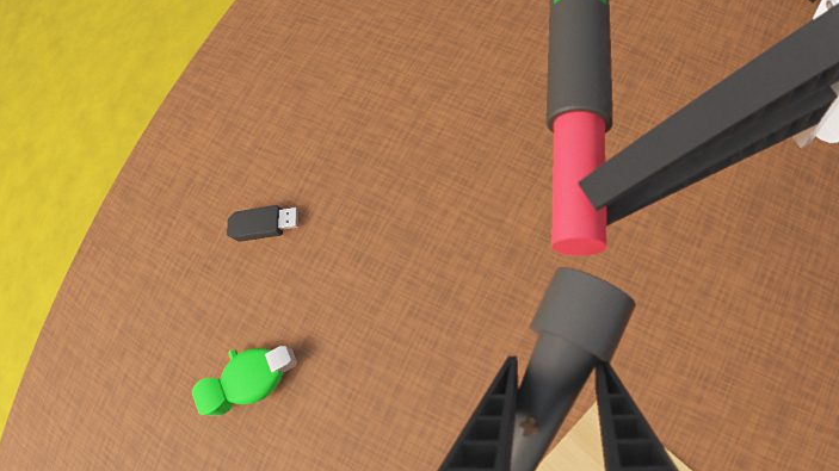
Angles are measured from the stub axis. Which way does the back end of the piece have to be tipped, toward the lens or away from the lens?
Toward the lens

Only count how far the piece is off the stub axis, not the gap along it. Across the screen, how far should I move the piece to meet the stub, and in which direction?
5 mm to the left

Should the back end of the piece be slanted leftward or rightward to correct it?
It should be slanted rightward.

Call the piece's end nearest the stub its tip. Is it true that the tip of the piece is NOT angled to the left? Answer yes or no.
yes
